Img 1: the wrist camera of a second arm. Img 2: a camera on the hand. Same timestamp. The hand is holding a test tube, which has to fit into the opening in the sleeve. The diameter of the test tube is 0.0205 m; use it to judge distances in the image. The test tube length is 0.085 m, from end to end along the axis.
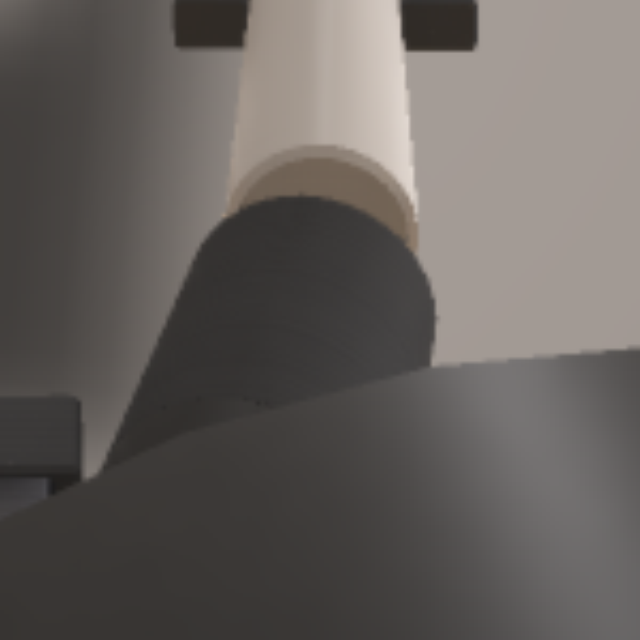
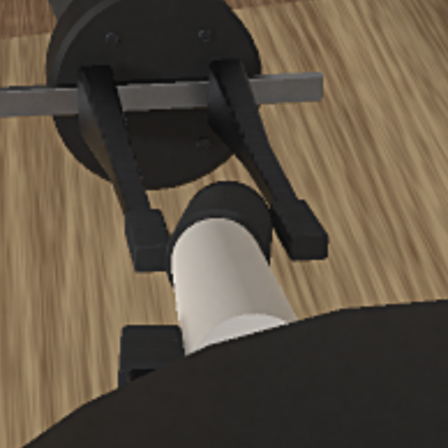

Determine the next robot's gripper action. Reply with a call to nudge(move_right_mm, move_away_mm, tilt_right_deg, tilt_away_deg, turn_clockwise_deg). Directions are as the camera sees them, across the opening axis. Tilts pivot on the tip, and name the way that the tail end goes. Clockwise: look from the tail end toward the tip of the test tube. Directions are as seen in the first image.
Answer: nudge(1.1, 2.1, 7, -2, 0)
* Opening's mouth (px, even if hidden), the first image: (309, 309)
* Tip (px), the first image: (320, 238)
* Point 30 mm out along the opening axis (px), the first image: (348, 185)
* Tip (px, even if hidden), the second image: (216, 262)
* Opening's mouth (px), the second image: (217, 261)
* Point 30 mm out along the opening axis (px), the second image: (207, 292)
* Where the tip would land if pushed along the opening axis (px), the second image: (219, 251)
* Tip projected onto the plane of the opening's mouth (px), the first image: (304, 287)
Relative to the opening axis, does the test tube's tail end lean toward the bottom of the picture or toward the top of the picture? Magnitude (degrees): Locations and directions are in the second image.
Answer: 0°
